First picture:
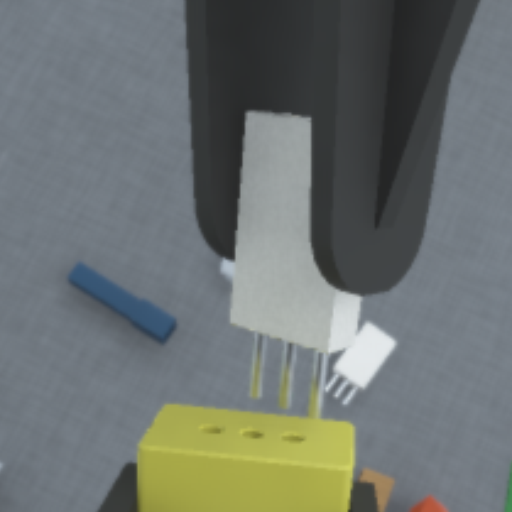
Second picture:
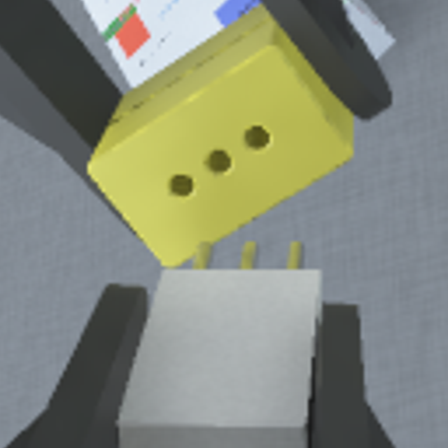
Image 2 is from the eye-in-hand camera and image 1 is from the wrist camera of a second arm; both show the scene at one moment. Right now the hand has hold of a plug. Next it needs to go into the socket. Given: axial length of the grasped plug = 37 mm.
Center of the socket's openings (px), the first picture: (252, 432)
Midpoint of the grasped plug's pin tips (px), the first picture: (283, 406)
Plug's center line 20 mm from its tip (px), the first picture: (299, 259)
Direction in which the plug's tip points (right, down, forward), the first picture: [-0.11, 0.93, 0.36]
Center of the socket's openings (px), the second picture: (219, 163)
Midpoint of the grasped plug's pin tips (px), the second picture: (251, 249)
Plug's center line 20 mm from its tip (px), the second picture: (233, 345)
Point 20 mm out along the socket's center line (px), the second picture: (197, 245)
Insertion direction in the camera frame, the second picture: [0.03, -0.44, 0.90]
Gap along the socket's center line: 0.2 mm
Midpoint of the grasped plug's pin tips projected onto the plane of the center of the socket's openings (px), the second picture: (252, 248)
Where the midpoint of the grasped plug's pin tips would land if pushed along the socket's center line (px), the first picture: (283, 407)
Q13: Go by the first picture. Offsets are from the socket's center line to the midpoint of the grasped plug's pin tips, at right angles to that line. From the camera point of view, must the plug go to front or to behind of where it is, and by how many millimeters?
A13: To front, 10.1 mm
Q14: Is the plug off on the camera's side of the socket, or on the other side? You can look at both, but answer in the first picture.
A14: the other side
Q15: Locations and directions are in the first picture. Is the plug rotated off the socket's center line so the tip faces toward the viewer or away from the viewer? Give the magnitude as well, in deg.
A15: 1 degree toward
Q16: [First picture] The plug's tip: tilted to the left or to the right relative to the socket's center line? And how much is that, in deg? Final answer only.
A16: 1 degree left
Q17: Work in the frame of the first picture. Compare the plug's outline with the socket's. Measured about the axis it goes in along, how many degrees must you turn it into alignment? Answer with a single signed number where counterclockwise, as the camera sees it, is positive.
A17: +33 degrees
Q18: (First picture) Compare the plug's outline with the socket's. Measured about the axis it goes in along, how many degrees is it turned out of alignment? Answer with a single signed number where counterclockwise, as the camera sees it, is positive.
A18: -33 degrees
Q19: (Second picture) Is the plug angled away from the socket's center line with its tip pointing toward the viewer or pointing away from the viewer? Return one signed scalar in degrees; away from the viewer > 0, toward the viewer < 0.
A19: -1
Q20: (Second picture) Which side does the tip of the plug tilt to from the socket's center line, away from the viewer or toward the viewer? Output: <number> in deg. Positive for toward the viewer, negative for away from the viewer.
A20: 1
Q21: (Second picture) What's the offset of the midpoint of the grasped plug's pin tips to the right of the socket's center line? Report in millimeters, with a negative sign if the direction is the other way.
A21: 5.5
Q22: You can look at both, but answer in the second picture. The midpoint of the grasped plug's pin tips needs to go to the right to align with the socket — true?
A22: No
